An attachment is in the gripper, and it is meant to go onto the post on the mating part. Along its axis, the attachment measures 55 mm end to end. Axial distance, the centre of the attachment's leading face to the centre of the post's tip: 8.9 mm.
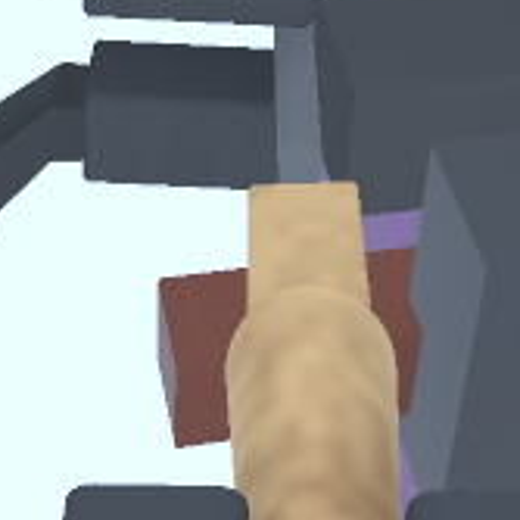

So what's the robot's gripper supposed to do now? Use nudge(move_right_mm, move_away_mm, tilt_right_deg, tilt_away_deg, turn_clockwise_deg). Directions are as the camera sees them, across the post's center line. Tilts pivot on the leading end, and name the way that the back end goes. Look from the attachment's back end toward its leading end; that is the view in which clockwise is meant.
nudge(0.0, 0.0, 0, 0, 0)
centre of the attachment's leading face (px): (304, 249)
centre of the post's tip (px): (300, 183)
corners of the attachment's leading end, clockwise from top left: (247, 183), (357, 179), (358, 311), (254, 315)
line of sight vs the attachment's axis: 38.1°
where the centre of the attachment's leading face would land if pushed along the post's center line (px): (300, 183)
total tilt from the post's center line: 0.1°
